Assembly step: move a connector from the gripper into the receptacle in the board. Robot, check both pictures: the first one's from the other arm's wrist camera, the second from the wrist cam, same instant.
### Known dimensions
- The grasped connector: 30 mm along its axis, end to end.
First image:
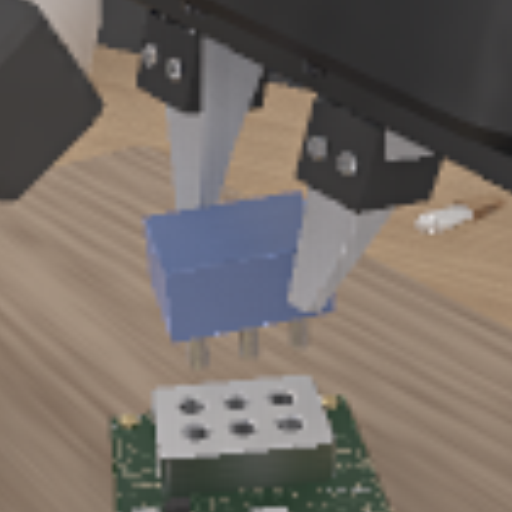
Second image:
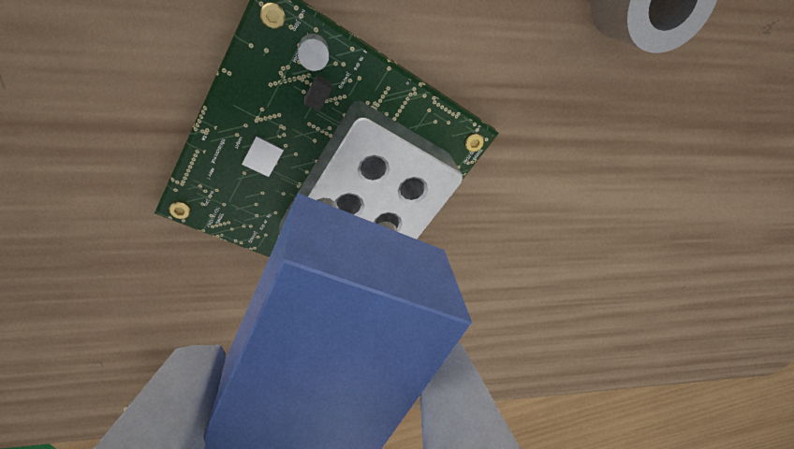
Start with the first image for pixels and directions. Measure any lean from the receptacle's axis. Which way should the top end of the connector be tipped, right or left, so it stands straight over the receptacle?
It should be tipped right.
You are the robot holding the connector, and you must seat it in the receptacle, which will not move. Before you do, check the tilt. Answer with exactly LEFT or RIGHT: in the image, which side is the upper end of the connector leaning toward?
LEFT
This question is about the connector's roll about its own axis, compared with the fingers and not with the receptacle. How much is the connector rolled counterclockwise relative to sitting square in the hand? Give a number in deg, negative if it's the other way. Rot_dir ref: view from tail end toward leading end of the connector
-27
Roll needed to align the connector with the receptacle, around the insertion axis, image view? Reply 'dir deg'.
cw 6
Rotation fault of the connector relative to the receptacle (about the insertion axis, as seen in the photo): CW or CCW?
CCW
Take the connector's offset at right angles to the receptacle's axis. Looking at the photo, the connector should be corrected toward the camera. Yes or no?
No
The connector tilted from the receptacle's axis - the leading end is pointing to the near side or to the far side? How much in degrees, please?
far side, 5°
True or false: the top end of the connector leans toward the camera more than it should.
True
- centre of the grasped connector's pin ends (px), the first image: x=243, y=338
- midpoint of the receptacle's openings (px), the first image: x=240, y=413
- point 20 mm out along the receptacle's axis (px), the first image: x=238, y=348
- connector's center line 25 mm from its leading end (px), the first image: x=237, y=247
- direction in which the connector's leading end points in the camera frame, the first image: [0.03, 0.78, 0.62]
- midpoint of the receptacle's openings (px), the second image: x=368, y=215
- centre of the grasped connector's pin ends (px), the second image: x=330, y=271
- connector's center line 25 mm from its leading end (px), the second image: x=325, y=370
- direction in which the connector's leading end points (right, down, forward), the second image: [-0.11, -0.48, 0.87]
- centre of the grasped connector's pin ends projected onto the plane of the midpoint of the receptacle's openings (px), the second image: x=326, y=194
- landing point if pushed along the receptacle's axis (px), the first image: x=245, y=442
